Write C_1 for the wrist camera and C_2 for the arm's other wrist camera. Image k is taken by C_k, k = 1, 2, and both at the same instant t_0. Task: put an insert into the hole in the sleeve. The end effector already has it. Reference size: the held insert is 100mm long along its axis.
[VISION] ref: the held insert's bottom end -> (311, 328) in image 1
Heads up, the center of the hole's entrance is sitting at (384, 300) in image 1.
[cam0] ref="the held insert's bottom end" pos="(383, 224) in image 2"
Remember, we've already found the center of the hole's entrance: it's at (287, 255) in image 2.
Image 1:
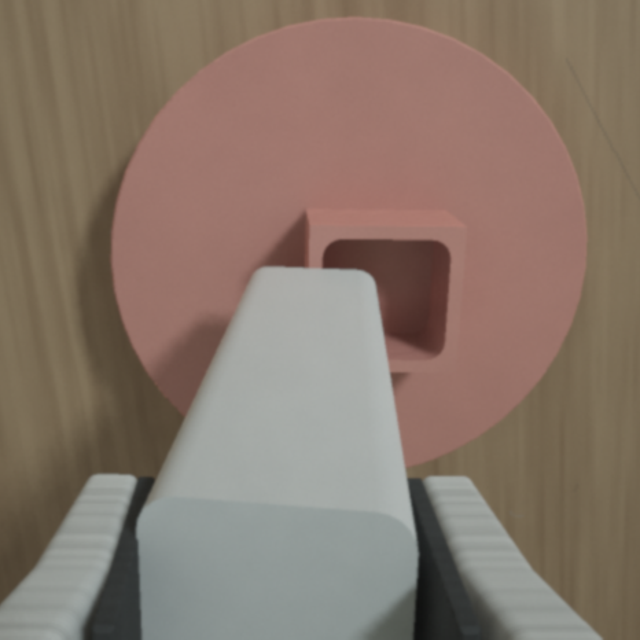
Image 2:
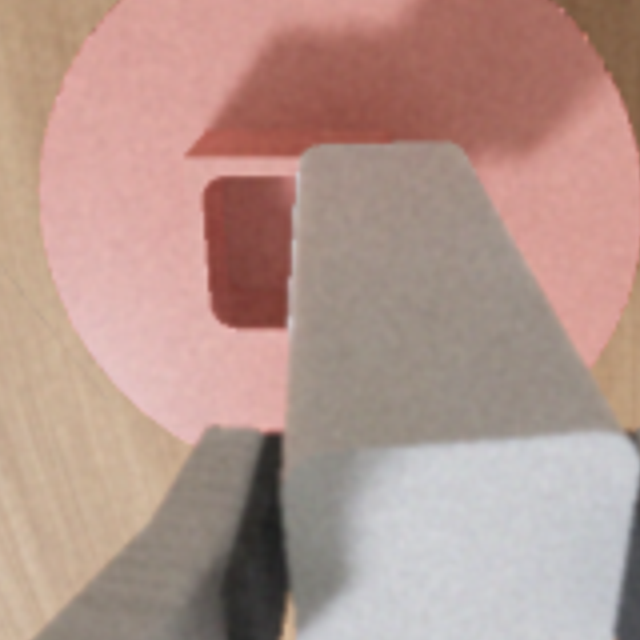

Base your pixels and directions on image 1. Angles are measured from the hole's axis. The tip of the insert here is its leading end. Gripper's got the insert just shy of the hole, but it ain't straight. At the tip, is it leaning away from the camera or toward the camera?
Away
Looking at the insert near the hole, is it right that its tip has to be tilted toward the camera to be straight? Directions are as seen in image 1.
Yes
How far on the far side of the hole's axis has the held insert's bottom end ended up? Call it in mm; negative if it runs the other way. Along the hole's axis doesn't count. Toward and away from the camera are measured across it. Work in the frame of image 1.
1
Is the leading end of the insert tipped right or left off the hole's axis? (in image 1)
right
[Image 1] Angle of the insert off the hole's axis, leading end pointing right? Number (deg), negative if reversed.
5
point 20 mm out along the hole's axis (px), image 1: (397, 328)
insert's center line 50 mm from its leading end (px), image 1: (299, 421)
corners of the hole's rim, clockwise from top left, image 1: (322, 238), (452, 239), (444, 360), (319, 358)
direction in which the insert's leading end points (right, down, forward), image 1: [0.11, -0.21, 0.97]
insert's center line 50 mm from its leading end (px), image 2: (409, 345)
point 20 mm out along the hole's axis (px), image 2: (274, 297)
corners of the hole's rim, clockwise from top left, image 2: (200, 174), (370, 176), (372, 331), (212, 328)
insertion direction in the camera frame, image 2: [-0.03, -0.22, 0.97]
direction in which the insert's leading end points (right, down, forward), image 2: [-0.12, -0.23, 0.97]
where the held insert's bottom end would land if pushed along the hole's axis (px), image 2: (383, 221)
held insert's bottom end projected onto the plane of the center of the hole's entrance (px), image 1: (310, 326)
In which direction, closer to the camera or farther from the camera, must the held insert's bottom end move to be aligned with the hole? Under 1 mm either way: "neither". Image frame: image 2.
farther
